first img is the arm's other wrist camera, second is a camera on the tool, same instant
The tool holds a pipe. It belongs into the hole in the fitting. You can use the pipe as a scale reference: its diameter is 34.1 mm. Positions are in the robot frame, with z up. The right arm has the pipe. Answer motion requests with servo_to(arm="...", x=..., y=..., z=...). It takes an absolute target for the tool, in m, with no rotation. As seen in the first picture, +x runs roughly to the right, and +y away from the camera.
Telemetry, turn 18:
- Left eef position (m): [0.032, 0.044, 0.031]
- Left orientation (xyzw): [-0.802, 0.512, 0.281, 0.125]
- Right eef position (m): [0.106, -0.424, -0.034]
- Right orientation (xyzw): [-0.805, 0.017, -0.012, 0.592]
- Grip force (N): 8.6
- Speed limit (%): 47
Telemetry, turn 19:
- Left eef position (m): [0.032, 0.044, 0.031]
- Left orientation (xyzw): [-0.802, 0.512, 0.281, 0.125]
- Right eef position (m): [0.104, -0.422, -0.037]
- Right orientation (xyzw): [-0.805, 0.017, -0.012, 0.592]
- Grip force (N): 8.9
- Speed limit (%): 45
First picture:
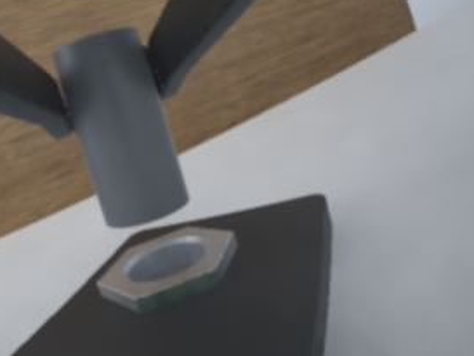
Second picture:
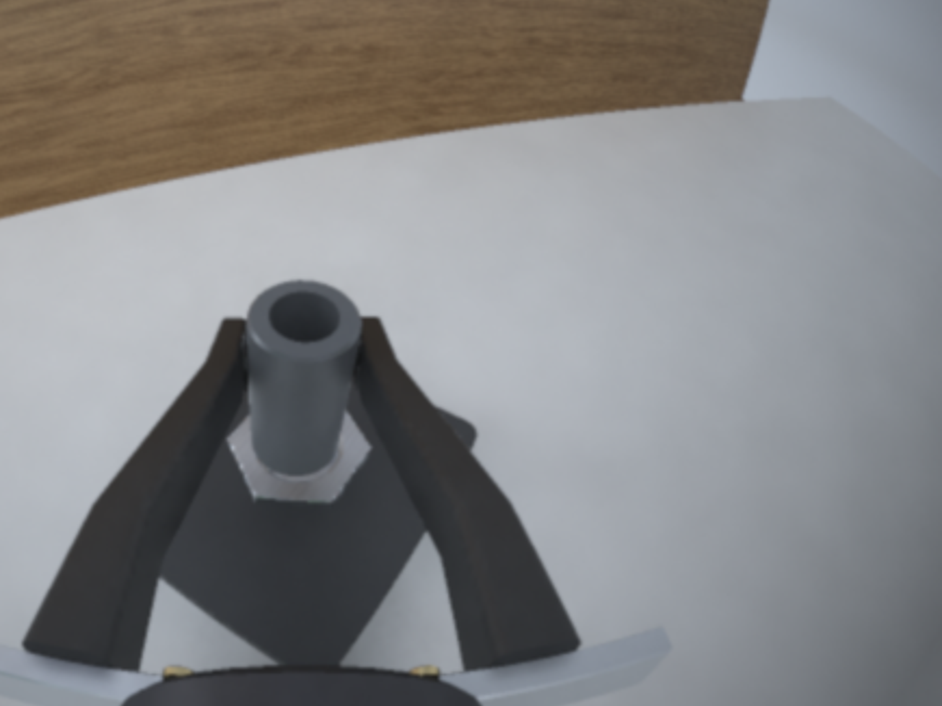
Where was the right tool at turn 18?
[0.106, -0.424, -0.034]

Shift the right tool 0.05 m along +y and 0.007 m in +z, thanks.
servo_to(arm="right", x=0.104, y=-0.372, z=-0.030)
